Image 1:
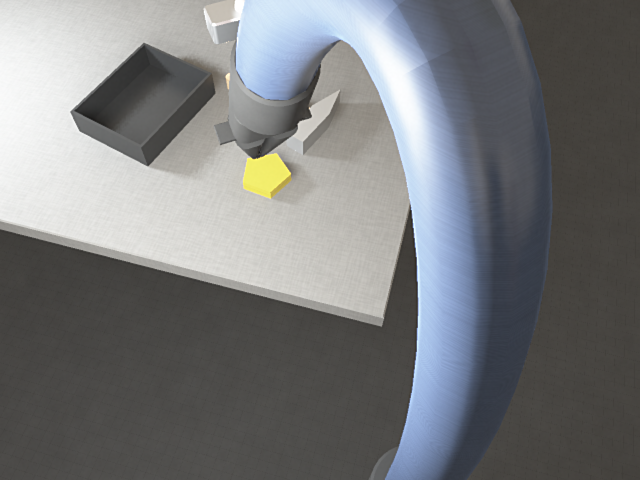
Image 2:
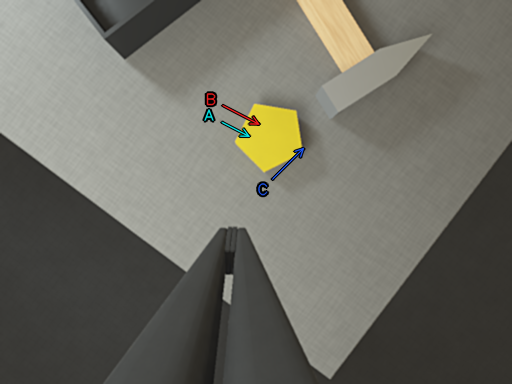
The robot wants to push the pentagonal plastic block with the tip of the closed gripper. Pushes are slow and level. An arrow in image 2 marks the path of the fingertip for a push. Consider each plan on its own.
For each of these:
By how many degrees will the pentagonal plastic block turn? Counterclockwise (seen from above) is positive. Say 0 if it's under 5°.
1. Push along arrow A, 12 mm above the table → 16
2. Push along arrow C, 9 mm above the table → 14
